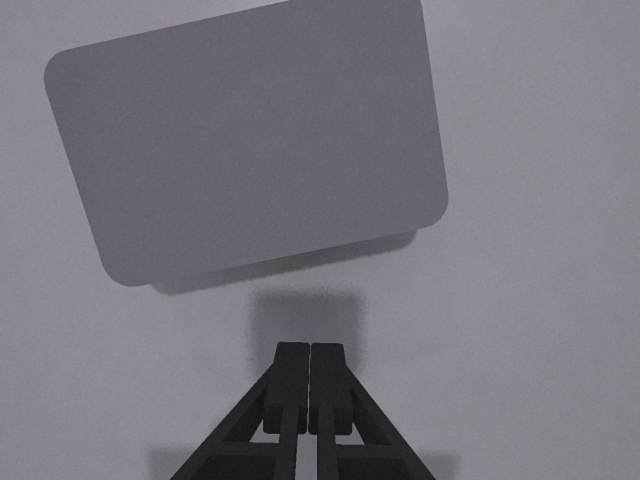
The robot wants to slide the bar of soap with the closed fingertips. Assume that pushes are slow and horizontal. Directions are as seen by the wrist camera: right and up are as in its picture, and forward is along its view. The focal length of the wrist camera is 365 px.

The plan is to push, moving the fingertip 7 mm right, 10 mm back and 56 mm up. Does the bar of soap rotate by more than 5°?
Yes
